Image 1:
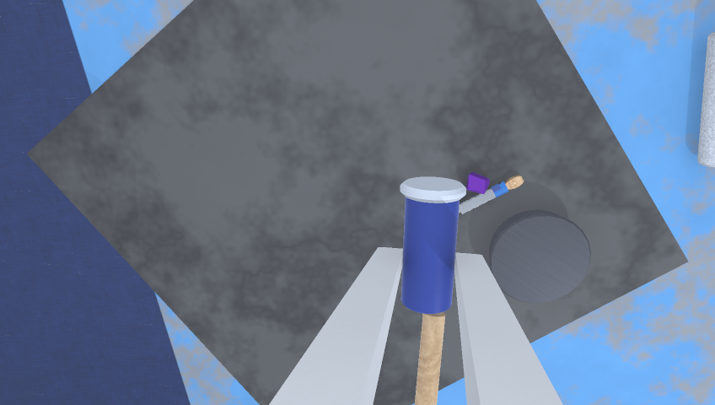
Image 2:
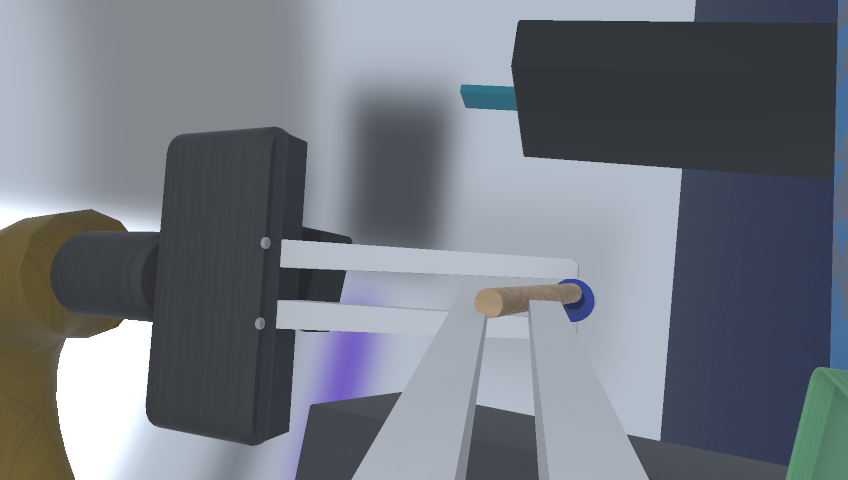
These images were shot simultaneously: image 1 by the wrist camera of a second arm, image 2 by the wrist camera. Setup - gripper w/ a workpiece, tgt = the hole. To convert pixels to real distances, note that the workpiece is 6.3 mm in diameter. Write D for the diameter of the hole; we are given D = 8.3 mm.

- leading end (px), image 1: [434, 313]
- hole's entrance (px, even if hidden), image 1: [426, 301]
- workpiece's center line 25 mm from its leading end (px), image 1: [426, 397]
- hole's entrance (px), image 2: [571, 300]
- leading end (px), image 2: [571, 292]
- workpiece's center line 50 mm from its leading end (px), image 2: [521, 299]
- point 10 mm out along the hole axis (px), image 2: [571, 301]
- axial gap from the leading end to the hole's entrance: 3.3 mm
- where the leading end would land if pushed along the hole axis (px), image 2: [572, 292]
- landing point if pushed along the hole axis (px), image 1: [434, 302]

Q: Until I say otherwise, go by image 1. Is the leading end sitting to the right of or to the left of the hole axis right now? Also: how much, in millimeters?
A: right, 2.5 mm

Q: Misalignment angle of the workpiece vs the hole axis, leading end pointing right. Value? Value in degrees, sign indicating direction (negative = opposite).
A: 2

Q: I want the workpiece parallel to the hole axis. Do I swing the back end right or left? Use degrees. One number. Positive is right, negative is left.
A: 2

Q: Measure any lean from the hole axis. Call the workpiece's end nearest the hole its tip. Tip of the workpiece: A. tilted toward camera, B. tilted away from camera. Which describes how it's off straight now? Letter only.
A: B

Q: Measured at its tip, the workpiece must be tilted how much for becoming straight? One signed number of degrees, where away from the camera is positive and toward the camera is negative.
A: -12°
